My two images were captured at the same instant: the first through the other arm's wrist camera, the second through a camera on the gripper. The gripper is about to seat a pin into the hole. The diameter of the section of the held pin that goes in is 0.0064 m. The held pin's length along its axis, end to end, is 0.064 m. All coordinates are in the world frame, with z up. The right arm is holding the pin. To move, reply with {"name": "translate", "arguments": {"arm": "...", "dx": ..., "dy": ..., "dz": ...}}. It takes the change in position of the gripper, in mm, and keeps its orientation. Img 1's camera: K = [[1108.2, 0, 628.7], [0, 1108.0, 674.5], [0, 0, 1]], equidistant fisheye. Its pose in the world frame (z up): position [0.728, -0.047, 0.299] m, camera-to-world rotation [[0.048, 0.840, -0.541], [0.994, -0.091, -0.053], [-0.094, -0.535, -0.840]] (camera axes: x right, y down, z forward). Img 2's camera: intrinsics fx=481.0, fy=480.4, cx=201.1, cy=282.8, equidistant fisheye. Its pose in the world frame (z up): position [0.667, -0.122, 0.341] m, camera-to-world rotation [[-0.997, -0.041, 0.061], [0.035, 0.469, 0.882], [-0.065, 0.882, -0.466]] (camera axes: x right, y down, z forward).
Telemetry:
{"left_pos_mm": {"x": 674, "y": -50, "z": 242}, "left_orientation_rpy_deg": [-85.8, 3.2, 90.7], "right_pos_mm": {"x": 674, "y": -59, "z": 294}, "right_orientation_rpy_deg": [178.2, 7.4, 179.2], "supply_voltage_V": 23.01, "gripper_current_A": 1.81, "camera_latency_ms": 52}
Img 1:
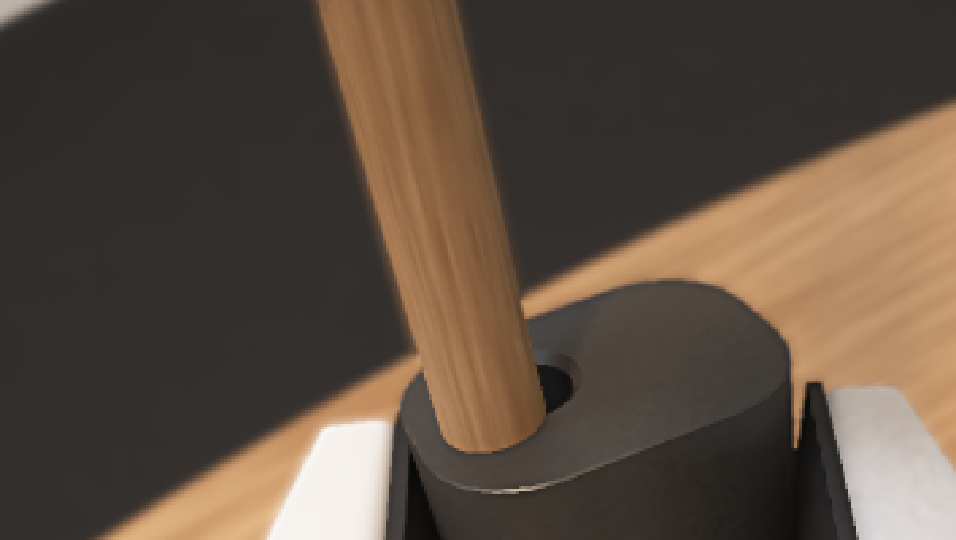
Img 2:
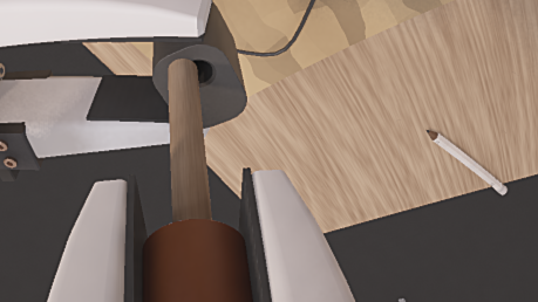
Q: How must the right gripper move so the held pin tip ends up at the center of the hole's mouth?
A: {"name": "translate", "arguments": {"arm": "right", "dx": -3, "dy": 1, "dz": -1}}
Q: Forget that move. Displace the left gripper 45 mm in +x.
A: {"name": "translate", "arguments": {"arm": "left", "dx": 45, "dy": 0, "dz": 0}}
